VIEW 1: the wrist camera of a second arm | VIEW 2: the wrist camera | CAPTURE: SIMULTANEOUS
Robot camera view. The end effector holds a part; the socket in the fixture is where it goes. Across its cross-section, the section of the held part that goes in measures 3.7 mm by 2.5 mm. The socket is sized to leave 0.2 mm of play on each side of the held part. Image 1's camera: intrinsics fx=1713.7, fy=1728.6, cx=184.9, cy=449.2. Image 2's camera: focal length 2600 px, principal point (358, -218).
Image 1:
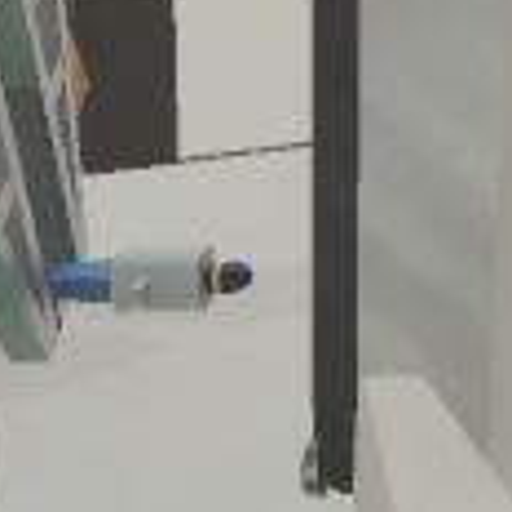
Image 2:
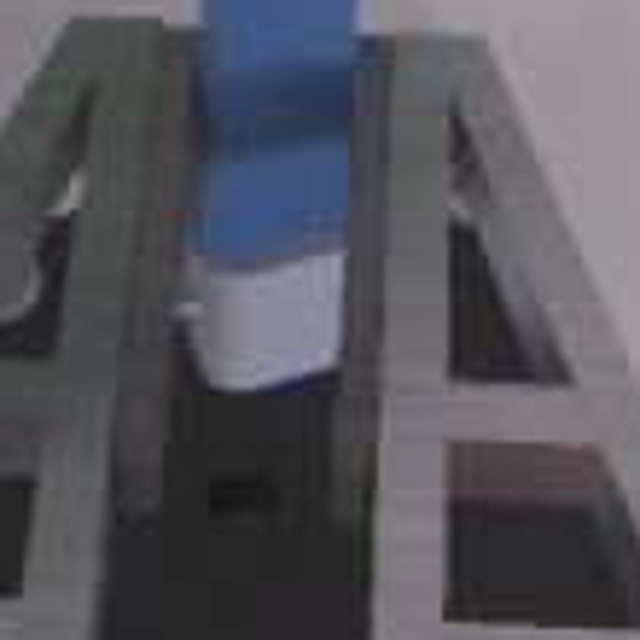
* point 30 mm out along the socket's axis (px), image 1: (90, 264)
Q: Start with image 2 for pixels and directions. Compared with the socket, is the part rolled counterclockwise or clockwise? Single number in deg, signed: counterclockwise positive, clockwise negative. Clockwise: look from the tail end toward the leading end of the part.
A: 0
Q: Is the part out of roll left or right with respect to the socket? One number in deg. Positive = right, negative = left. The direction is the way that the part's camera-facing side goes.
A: 0
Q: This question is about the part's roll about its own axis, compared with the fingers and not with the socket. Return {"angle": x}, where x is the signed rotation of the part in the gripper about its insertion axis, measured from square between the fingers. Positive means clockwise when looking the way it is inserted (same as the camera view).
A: {"angle": -22}
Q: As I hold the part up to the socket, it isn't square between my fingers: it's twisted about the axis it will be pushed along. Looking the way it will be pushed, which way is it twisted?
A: Counterclockwise
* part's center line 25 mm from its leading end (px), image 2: (277, 77)
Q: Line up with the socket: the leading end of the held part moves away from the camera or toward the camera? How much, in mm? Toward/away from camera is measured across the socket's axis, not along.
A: toward, 0.1 mm
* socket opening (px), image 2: (241, 499)
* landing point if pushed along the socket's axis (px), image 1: (353, 283)
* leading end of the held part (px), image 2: (272, 383)
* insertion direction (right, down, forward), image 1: [0.94, 0.10, -0.33]
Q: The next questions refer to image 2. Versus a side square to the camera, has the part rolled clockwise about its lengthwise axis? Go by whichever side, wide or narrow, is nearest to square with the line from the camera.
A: no
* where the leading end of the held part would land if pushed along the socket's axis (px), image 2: (240, 497)
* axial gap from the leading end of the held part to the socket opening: 11.4 mm
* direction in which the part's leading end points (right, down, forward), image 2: [-0.03, 0.73, 0.68]
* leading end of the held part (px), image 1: (250, 276)
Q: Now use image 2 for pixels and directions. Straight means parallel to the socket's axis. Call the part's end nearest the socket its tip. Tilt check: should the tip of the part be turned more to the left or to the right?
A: left
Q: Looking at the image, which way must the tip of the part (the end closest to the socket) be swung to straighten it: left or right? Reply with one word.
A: left
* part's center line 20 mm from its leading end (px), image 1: (71, 280)
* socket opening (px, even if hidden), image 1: (354, 282)
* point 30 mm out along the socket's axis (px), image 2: (334, 169)
